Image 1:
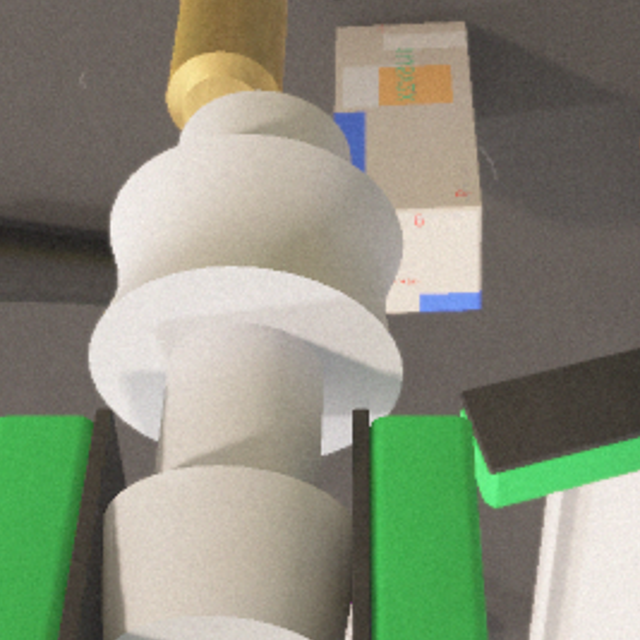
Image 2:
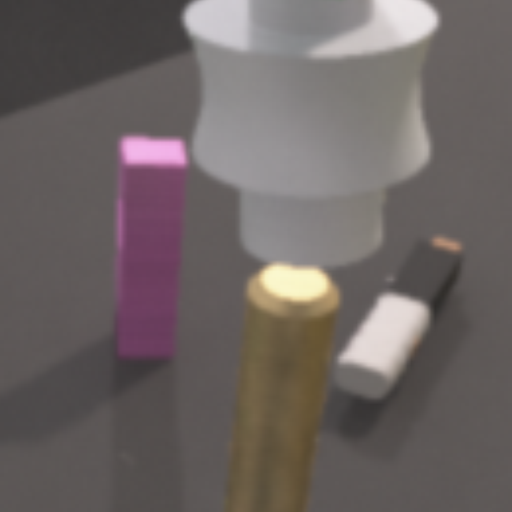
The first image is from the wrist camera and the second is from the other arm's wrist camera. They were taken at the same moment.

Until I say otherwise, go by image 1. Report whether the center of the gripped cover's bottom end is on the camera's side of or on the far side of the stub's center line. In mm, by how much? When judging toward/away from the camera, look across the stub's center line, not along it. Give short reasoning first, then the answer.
Image 1: leading end at (264, 156), stub at (223, 111)
Image 2: leading end at (311, 237), stub at (295, 281)
Let g be the gap along the axis, d the offset away from image 1's camera, and s the offset to the right in image 1
s ≈ 5.2 mm
In image 1 it looks 4.2 mm out along the axis: 0.57 g + 0.82 d - 0.02 s = 4.2
In image 2 it looks 6.4 mm out along the axis: 0.85 g + 0.08 d - 0.52 s = 6.4
Solving: g = 10.9 mm, d = -2.4 mm
=> camera's side, 2.4 mm

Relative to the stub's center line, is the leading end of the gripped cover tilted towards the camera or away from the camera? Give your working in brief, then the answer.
Leading end at (264, 156)
50 mm back along its center line: (233, 530)
If it were straight, that would be at (241, 491)
The difference has a component of 43.1 px away from the camera
At about 7.06 px/mm, that's 43.1 / 7.06 = 6.1 mm
Its back end leans asin(6.1 / 50) = 7° that way, so its leading end points towards the camera
=> towards

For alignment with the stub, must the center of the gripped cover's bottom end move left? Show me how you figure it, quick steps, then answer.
Leading end at (264, 156), stub at (223, 111)
Gap along the axis ≈ 10.8 mm
Pushed straight on, it lands at (268, 100)
Its miss has a component of 44.3 px right
Scale that way ≈ 8.53 px/mm
Offset = 44.3 / 8.53 = 5.2 mm
=> yes
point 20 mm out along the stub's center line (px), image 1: (212, 218)
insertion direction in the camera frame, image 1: [0.00, -0.74, 0.67]
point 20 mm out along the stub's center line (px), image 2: (311, 158)
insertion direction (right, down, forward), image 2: [-0.14, 0.83, 0.54]
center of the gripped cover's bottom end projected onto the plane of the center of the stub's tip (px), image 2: (302, 302)

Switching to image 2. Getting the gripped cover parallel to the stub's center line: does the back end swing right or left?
right

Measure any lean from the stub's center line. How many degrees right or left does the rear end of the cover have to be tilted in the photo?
7° right.
